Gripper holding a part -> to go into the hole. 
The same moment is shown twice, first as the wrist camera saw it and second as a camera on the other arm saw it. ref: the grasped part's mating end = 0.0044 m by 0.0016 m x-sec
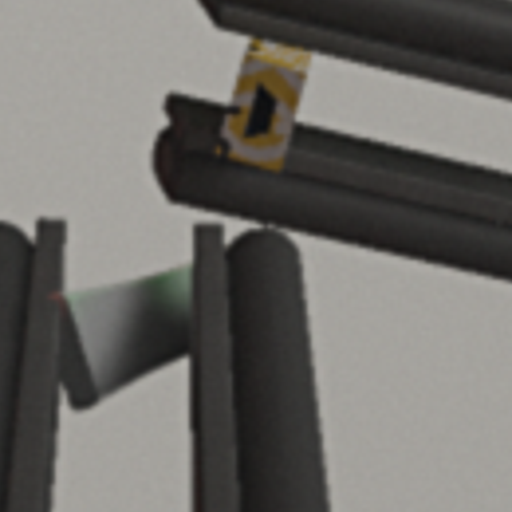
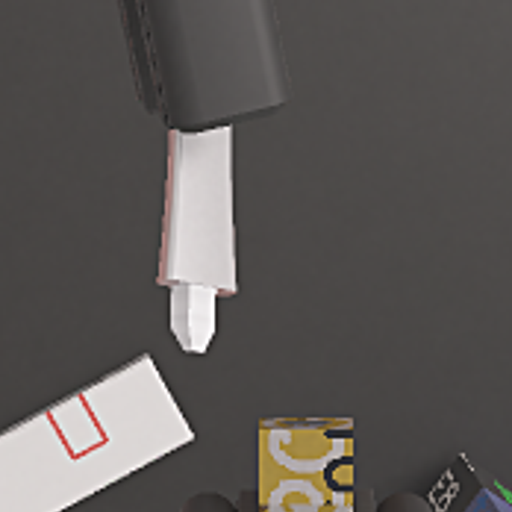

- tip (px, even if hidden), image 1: [295, 269]
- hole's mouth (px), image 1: [261, 113]
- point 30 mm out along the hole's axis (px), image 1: [235, 201]
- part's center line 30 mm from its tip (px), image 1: [121, 333]
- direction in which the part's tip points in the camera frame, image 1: [0.45, 0.08, 0.89]
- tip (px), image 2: [196, 351]
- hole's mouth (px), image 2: [306, 422]
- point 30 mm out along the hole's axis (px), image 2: [306, 91]
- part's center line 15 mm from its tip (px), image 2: [199, 187]
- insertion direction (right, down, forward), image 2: [0.00, 1.00, 0.01]
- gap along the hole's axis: 7.4 mm
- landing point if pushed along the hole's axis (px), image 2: [196, 436]
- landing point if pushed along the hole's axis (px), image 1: [300, 245]
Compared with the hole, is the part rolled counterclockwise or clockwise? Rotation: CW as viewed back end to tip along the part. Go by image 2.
counterclockwise
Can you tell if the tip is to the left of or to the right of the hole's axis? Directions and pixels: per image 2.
left
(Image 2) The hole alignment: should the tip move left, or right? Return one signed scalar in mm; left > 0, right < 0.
-9.8
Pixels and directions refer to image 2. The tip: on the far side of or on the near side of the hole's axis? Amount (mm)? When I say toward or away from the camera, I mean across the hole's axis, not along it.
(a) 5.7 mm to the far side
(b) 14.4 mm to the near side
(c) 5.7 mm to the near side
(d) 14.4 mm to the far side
c
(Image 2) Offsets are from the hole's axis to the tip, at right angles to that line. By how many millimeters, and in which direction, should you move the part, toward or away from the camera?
5.7 mm away from the camera
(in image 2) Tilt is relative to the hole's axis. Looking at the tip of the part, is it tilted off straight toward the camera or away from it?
Toward
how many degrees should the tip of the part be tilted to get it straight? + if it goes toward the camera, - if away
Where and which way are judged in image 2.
-21°
